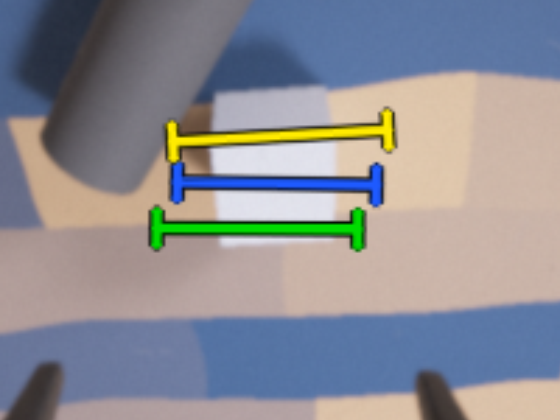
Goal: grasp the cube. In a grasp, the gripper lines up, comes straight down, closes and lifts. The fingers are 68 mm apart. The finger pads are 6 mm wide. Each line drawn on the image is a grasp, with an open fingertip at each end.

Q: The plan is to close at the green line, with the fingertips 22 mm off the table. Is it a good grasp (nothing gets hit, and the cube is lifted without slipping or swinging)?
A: No
